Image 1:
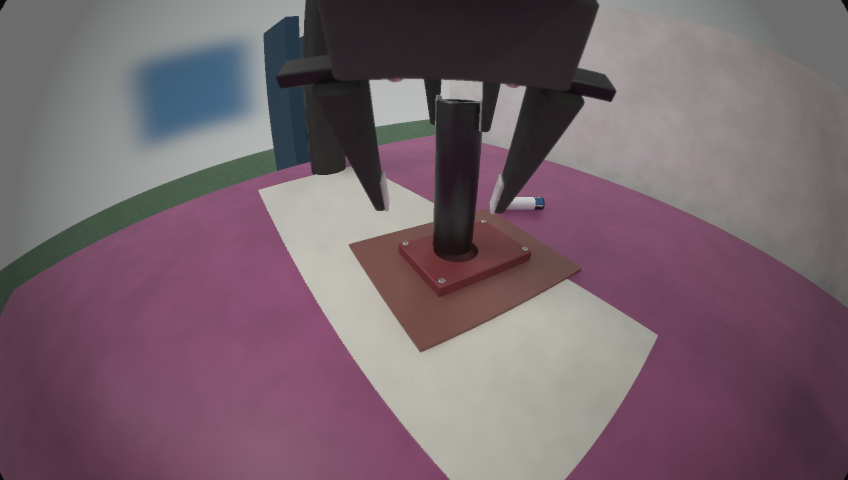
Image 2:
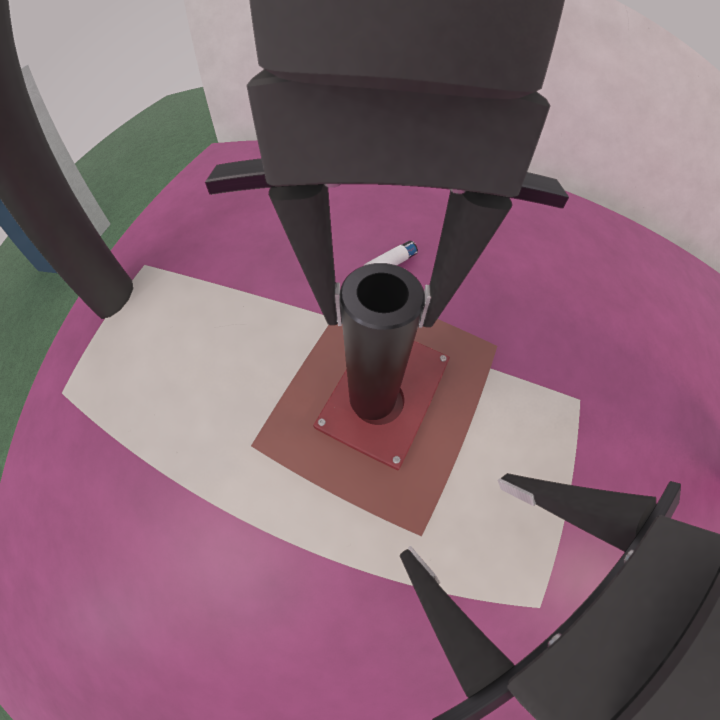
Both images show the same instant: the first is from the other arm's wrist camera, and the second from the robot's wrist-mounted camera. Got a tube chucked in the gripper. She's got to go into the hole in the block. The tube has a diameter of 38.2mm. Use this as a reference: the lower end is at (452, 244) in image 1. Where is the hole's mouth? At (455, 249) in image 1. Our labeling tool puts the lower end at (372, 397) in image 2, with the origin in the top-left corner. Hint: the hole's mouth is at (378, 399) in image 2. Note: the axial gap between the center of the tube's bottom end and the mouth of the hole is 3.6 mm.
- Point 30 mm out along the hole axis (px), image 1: (458, 221)
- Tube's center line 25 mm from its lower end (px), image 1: (453, 221)
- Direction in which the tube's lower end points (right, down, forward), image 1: [-0.01, 0.85, 0.52]
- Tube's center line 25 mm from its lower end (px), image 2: (373, 386)
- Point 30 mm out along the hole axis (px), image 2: (380, 385)
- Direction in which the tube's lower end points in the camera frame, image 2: [-0.01, 0.45, 0.89]
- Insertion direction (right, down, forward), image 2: [-0.01, 0.45, 0.89]
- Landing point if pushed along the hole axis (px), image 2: (372, 399)
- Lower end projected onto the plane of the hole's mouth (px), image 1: (452, 247)

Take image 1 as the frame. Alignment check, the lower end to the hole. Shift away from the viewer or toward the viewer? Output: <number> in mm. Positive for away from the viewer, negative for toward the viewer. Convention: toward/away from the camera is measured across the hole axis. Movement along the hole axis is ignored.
-2.3

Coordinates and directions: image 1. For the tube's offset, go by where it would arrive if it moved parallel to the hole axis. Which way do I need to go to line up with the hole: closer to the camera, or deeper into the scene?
Closer to the camera.

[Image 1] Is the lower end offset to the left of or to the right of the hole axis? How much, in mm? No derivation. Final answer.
3.9 mm left
